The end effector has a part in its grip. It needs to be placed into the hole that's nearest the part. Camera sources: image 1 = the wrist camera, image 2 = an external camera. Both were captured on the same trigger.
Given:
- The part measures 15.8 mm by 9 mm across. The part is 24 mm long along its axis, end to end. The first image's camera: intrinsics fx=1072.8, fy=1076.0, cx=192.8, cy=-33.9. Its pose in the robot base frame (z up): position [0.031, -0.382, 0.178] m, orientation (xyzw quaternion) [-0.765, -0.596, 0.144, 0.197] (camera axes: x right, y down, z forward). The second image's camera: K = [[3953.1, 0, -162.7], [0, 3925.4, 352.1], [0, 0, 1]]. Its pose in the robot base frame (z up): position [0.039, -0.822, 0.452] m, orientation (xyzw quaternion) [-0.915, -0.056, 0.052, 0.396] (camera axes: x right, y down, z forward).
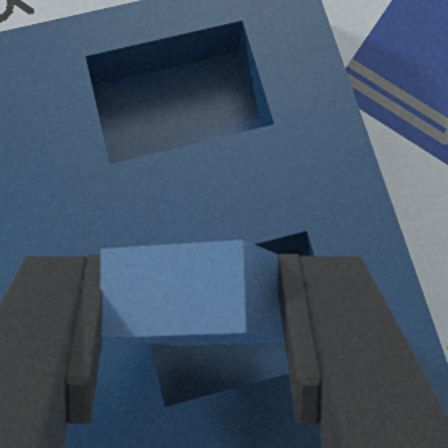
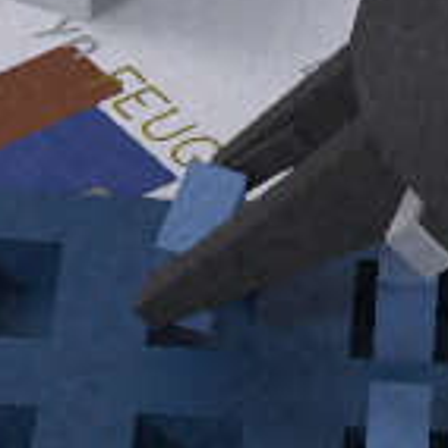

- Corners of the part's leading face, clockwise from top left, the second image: (188,232), (243,249), (210,335), (154,317)

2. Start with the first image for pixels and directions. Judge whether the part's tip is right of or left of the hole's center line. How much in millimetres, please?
0.2 mm left
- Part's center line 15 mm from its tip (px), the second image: (200,238)
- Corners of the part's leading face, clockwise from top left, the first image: (176,270), (298,263), (302,341), (177,345)

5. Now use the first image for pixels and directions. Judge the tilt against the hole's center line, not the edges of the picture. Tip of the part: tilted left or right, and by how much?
Right by 20°
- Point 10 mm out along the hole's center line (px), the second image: (204,251)
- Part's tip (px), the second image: (199,283)
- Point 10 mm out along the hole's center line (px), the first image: (242,299)
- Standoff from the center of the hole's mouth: 3.3 mm
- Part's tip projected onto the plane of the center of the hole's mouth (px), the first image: (236,310)
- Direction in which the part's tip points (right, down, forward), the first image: [0.32, 0.34, 0.88]
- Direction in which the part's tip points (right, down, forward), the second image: [0.07, 0.44, 0.89]

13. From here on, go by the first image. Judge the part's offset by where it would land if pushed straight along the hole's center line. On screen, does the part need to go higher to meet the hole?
No

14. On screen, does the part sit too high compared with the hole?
Yes
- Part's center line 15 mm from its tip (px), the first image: (198,295)
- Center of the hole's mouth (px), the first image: (238,315)

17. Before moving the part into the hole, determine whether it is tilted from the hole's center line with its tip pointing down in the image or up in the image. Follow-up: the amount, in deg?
7° up
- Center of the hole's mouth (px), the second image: (203,299)
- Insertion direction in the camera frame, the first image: [-0.01, 0.47, 0.88]

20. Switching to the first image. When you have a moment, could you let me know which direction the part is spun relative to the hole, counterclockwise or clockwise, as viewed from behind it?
Clockwise

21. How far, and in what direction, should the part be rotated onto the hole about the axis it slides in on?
14 degrees counterclockwise
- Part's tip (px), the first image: (237,304)
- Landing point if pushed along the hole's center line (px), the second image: (199,299)
